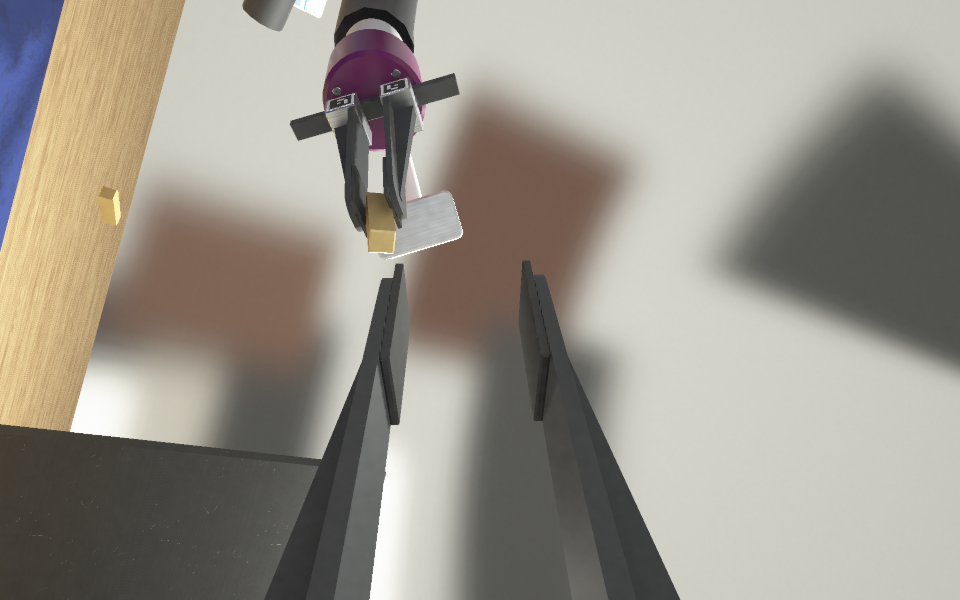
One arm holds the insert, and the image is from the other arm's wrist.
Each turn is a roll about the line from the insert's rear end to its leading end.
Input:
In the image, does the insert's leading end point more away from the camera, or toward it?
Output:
toward
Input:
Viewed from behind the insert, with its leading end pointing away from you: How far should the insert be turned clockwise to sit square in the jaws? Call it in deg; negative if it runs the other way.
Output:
24
